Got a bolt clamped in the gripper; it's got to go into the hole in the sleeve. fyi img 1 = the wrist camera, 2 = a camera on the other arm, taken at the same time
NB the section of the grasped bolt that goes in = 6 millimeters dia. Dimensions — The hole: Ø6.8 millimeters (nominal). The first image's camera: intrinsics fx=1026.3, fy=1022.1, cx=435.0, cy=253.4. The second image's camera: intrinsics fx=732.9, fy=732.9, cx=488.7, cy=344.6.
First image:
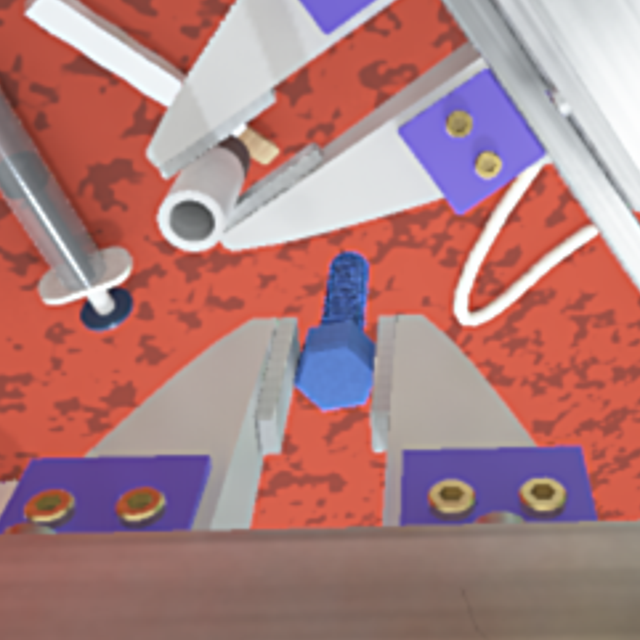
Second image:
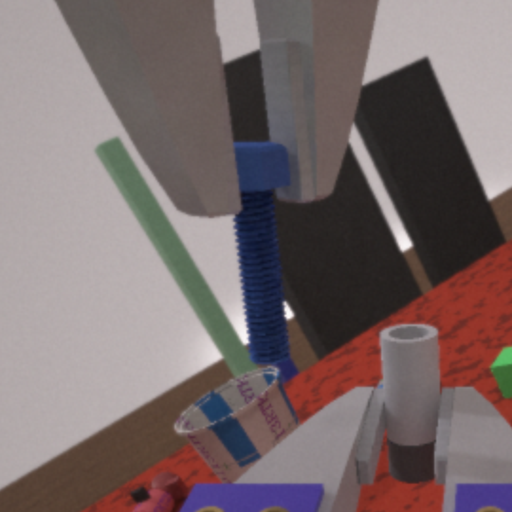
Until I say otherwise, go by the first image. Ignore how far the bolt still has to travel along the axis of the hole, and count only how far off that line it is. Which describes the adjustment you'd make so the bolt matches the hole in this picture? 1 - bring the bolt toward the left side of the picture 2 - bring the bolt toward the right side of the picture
1
